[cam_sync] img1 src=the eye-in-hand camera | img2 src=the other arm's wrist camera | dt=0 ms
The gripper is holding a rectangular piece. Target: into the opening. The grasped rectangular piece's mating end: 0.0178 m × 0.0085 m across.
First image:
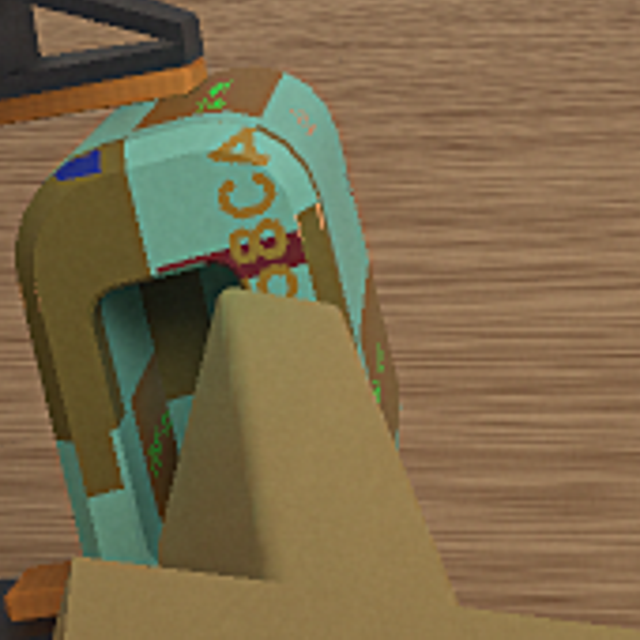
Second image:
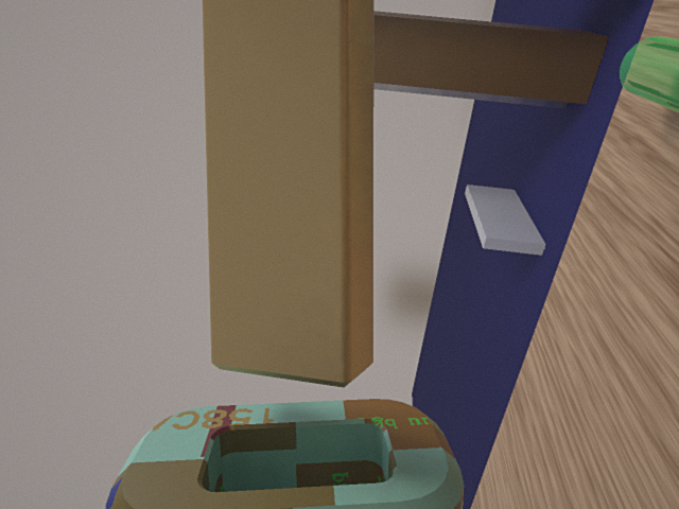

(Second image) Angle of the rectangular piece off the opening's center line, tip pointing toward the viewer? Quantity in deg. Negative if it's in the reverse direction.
+9.3
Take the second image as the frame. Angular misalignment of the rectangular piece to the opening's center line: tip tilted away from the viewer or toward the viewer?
toward
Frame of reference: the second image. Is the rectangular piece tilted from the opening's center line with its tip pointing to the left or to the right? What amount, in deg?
left, 1.3°
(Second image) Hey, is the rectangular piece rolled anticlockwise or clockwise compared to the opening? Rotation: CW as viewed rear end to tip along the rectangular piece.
clockwise
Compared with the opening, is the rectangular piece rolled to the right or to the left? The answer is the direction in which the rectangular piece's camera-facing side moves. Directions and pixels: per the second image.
left
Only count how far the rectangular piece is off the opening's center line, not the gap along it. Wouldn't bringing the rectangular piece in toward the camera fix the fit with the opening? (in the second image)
Yes
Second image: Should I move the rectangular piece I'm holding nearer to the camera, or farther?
I should move it nearer.
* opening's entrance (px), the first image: x=192, y=416
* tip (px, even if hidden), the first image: x=250, y=427
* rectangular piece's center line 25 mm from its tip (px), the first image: x=279, y=593
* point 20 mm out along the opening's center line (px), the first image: x=145, y=543
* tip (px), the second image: x=292, y=369
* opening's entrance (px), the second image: x=299, y=451
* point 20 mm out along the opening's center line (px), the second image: x=293, y=278
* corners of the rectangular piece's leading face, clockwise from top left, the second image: x=218, y=369, x=250, y=354, x=366, y=369, x=344, y=387
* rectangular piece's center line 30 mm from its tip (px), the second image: x=289, y=109
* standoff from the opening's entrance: 7.4 mm
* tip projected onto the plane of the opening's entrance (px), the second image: x=294, y=424
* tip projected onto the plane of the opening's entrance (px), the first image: x=261, y=388
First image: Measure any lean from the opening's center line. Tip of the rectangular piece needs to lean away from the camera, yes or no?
No
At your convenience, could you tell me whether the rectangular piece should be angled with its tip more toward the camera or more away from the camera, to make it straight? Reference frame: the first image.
Toward
